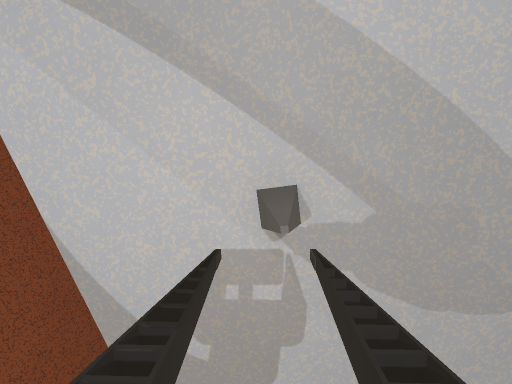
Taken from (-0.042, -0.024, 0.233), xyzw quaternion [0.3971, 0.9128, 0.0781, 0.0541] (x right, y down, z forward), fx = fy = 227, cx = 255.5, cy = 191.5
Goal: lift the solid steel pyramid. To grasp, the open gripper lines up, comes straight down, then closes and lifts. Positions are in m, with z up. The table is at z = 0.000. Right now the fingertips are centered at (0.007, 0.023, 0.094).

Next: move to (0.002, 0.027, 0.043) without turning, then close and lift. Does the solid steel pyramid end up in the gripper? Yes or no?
Yes

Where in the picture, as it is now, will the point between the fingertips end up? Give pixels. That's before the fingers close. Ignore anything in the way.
(272, 227)
